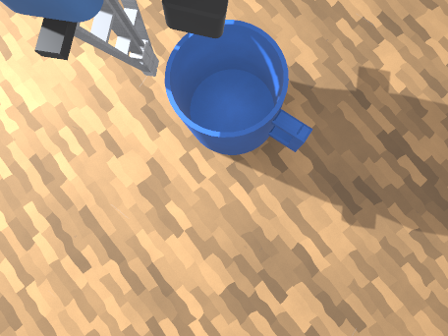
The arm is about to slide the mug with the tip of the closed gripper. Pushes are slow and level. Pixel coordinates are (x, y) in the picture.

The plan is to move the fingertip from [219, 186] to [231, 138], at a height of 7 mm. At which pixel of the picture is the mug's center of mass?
[236, 102]

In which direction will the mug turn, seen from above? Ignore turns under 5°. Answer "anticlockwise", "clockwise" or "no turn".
no turn
